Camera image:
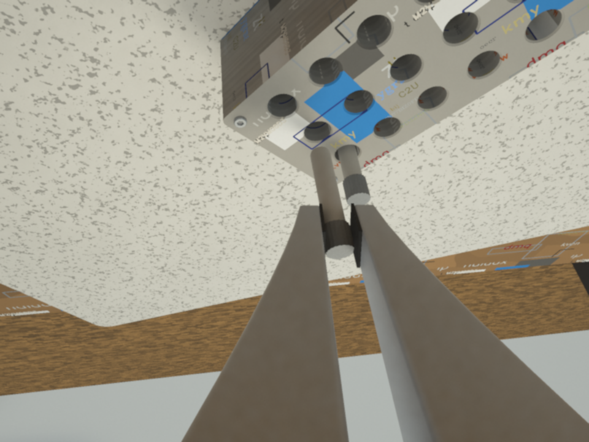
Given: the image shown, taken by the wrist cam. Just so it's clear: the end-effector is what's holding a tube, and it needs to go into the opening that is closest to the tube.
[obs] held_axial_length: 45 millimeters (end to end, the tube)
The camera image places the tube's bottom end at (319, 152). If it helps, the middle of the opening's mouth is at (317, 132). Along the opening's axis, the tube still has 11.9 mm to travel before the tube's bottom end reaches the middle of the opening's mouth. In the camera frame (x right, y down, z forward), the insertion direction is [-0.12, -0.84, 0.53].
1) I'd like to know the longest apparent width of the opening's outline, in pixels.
28 px
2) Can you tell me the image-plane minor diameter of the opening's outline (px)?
19 px
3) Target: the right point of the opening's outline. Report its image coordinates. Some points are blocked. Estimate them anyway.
(331, 129)
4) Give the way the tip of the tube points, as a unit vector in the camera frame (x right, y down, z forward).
[-0.12, -0.84, 0.53]
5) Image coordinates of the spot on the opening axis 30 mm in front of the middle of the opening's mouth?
(329, 190)
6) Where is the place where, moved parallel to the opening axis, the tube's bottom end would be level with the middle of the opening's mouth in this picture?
(315, 131)
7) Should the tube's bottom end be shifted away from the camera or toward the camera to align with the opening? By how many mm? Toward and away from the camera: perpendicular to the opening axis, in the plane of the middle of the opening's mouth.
away, 1.1 mm
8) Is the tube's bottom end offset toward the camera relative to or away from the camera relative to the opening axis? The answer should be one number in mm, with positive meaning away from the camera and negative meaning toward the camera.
-1.1
